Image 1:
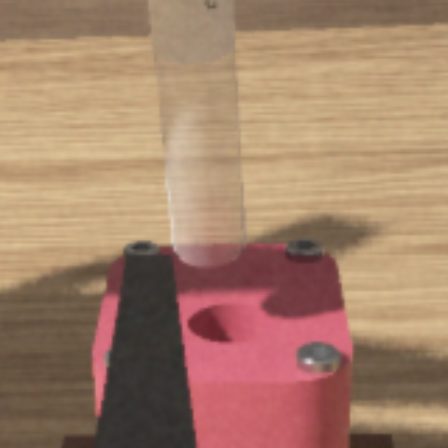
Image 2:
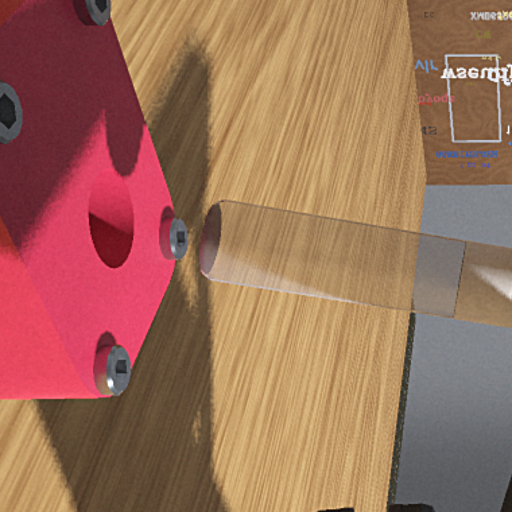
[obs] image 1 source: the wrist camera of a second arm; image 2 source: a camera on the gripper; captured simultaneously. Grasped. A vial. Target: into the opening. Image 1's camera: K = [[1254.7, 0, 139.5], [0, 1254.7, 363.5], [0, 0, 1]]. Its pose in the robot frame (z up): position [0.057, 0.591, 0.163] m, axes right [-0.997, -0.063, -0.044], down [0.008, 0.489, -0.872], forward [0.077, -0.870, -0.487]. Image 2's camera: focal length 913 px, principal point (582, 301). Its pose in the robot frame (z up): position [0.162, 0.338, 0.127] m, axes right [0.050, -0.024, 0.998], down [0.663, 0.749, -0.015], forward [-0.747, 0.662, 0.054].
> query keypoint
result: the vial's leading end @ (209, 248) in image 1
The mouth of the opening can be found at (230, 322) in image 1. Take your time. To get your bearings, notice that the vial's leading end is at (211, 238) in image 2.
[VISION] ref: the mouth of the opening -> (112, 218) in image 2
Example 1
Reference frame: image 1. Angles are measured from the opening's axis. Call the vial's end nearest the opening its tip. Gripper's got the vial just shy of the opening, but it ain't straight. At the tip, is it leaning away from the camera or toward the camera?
Away
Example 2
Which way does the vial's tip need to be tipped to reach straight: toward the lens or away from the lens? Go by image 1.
Toward the lens, by 11°.
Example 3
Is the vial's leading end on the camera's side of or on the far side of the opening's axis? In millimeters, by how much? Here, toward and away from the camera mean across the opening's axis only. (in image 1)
1.3 mm to the camera's side
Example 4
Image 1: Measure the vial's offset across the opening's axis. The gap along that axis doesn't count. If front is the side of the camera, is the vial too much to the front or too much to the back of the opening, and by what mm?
Too much to the front, 1.3 mm.
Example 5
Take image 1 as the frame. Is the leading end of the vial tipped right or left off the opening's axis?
Right
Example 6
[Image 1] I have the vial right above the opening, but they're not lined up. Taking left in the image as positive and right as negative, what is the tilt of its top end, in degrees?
3°
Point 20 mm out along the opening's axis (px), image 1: (228, 205)
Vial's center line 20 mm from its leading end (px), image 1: (200, 133)
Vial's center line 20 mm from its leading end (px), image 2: (360, 263)
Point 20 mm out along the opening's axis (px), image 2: (262, 217)
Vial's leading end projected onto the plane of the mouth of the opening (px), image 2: (108, 239)
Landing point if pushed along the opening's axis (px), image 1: (211, 326)
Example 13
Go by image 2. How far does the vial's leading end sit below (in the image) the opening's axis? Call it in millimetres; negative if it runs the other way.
2.8
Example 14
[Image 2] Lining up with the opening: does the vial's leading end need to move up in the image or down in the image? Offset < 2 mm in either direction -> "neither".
Up
